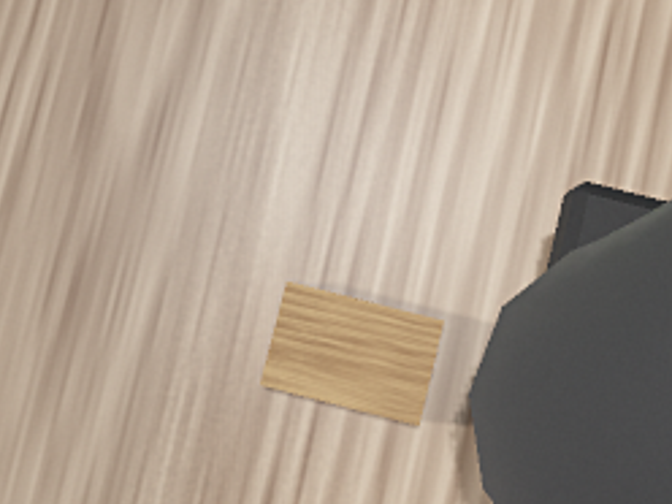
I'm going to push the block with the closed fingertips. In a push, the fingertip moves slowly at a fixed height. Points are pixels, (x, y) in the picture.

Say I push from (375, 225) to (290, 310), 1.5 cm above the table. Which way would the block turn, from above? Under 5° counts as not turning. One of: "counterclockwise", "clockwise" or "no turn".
counterclockwise
